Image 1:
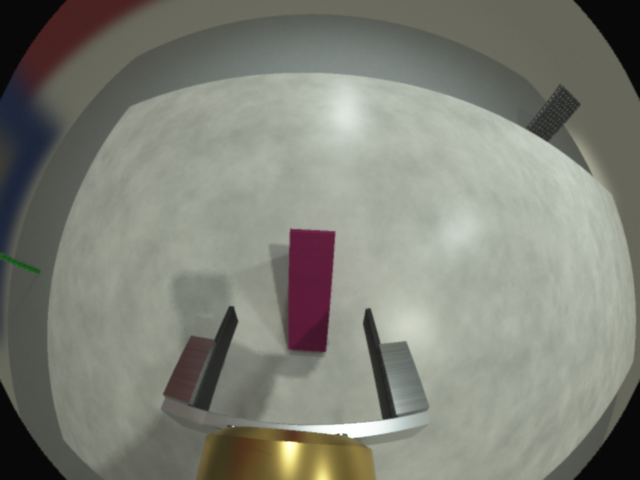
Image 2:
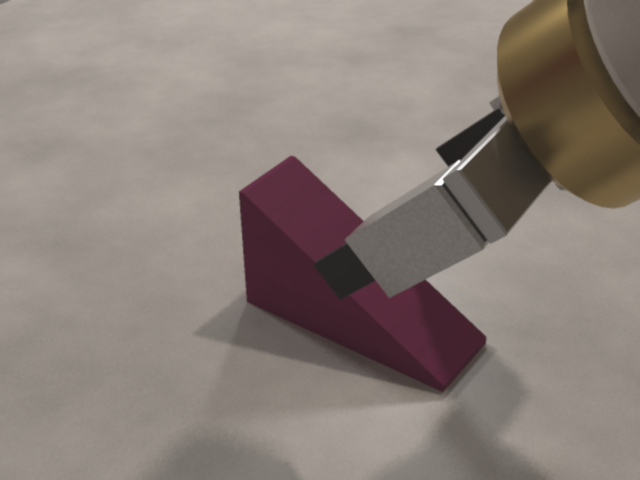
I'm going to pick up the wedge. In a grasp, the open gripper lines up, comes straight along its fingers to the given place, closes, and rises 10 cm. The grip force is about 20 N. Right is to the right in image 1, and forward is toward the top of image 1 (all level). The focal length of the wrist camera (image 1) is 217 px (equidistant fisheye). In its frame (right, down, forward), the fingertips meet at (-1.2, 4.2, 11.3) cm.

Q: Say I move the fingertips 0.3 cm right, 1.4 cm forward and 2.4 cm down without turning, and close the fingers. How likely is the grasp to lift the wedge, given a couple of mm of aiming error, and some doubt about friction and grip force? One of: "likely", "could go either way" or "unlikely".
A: unlikely
